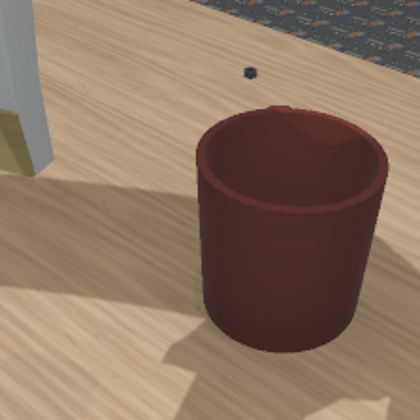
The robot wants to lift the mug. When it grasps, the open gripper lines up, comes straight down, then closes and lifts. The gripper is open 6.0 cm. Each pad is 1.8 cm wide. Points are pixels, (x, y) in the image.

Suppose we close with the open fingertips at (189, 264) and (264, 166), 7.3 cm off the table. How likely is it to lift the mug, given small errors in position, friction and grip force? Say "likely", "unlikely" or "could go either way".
could go either way
